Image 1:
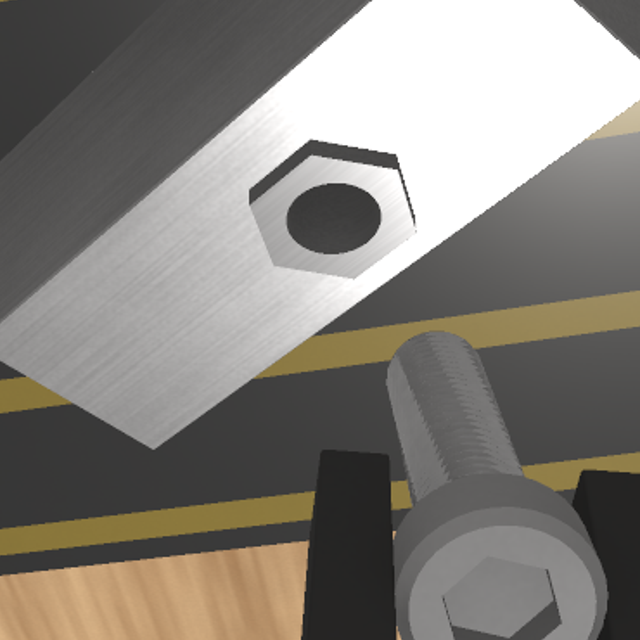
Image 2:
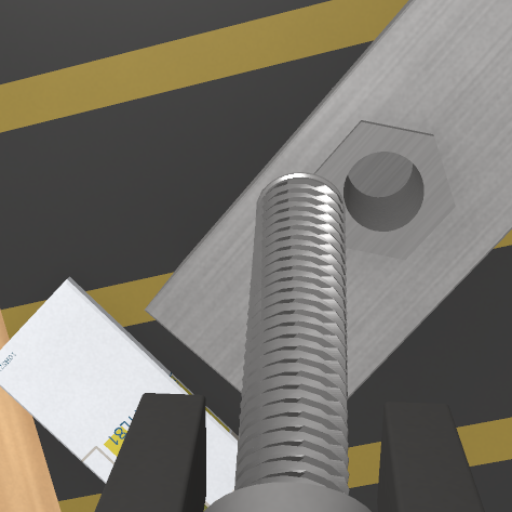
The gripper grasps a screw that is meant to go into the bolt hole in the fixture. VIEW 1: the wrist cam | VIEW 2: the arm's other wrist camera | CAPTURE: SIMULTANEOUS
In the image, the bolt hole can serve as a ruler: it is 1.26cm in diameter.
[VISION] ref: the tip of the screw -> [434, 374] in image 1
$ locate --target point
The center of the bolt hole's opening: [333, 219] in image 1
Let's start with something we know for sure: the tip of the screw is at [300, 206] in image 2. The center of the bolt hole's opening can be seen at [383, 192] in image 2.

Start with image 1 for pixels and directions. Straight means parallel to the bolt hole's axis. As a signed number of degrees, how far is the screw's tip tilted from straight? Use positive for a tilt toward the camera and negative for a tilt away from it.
-28°

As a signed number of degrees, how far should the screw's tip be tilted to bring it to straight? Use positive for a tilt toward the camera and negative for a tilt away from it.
+28°

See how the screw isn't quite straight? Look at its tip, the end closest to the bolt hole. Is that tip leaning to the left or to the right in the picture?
Left

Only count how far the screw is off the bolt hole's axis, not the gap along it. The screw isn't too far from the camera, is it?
Yes, it is.

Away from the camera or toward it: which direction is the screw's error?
Away from the camera.

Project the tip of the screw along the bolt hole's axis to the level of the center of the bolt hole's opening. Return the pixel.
[419, 230]

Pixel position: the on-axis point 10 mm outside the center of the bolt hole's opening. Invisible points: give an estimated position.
[336, 271]

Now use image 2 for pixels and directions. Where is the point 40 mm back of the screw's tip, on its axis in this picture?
[293, 433]

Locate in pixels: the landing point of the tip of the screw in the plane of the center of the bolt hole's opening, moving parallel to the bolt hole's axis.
[309, 180]

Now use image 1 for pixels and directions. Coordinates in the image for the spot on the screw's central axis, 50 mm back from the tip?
[484, 547]

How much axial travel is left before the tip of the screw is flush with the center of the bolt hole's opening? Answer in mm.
26.2 mm
